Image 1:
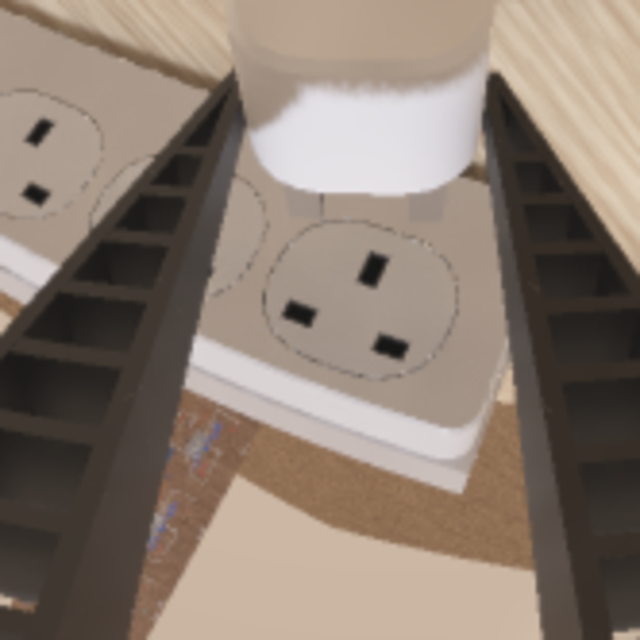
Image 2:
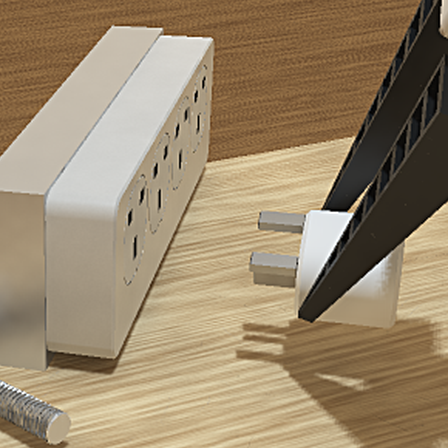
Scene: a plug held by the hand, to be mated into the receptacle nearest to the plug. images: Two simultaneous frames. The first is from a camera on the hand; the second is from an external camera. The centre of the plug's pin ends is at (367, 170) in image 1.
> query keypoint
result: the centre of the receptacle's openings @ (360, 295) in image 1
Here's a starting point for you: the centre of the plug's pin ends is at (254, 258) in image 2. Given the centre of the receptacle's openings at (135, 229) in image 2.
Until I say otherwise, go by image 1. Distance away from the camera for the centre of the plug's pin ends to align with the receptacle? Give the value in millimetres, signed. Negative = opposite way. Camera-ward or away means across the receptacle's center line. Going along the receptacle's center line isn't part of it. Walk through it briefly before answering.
Image 1: tip at (367, 170), receptacle at (360, 295)
Image 2: tip at (254, 258), receptacle at (135, 229)
Let g be the gap along the axis, d the offset away from image 1's camera, and s the offset to the right in image 1
s ≈ 2.9 mm
In image 1 it looks 24.5 mm out along the axis: 0.41 g + 0.91 d - 0.02 s = 24.5
In image 2 it looks 44.7 mm out along the axis: 0.98 g + 0.13 d - 0.12 s = 44.7
Solving: g = 45.1 mm, d = 6.7 mm
Final answer: -6.7

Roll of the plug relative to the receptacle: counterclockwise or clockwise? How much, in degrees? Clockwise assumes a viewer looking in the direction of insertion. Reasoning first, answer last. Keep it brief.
Across its tip, its midline runs from (294, 168) to (441, 170)
Matched to the receptacle, that would run from (300, 147) to (437, 192)
So it's rolled about 20° counterclockwise
Final answer: Counterclockwise, 20°

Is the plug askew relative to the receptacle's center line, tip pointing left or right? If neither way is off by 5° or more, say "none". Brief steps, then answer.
Tip at (367, 170)
30 mm back along its center line: (363, 75)
If it were straight, that would be at (363, 75)
The difference has a component of 0.2 px left
At about 6.01 px/mm, that's 0.2 / 6.01 = 0.0 mm
Its rear end leans asin(0.0 / 30) = 0° that way
Final answer: none

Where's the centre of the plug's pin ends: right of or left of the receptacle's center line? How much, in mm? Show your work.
Tip at (367, 170), receptacle at (360, 295)
Gap along the axis ≈ 44.9 mm
Pushed straight in, it lands at (371, 269)
Its miss has a component of 12.6 px right
Scale that way ≈ 4.35 px/mm
Offset = 12.6 / 4.35 = 2.9 mm
Final answer: Right, 2.9 mm

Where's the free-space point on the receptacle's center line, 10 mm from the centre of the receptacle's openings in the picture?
(359, 278)

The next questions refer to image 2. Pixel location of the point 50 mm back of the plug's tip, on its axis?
(394, 272)

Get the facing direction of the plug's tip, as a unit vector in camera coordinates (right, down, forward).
[-0.95, -0.11, 0.30]

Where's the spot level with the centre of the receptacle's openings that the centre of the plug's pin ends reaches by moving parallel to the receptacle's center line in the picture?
(135, 247)
